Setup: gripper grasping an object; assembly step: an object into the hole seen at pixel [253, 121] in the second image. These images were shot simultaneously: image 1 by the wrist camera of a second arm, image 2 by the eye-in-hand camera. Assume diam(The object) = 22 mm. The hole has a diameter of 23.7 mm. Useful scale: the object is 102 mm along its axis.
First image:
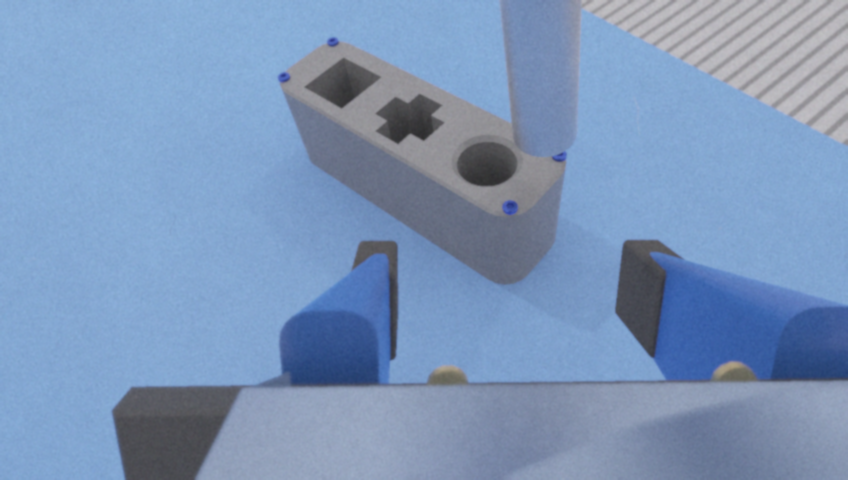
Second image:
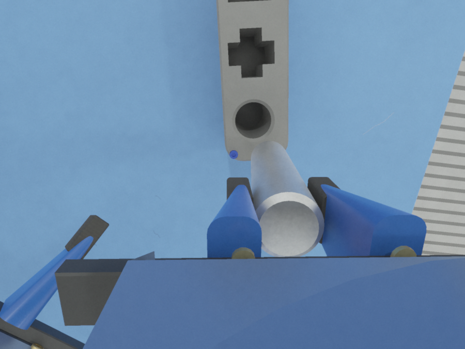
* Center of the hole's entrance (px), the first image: (486,160)
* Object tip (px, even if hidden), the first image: (544,136)
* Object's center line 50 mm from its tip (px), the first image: (540,12)
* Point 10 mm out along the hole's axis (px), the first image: (486,141)
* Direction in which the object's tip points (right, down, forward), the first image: [0.19, 0.55, 0.82]
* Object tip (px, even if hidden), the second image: (268,158)
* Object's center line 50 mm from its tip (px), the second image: (275,180)
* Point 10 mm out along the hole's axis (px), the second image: (255,123)
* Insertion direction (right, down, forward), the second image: [-0.03, -0.30, 0.95]
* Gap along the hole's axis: 18.4 mm
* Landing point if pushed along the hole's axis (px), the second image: (264,151)
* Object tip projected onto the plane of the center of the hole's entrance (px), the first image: (541,172)

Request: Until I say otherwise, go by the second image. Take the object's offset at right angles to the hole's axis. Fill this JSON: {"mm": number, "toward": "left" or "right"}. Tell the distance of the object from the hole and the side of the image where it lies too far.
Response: {"mm": 8.1, "toward": "right"}

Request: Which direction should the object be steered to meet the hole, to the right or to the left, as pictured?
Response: It should be steered to the left.

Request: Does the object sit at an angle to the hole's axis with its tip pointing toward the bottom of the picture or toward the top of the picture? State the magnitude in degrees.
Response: Down, 3°

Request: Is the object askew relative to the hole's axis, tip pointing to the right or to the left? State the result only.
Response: Right

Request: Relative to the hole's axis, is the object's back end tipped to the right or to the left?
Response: Left

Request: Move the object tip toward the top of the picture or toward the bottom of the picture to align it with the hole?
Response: Up

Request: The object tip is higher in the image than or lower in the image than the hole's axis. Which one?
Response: Lower

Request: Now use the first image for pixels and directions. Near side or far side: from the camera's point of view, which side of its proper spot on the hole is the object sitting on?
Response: Near side

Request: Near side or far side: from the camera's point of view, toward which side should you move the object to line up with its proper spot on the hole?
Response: Far side
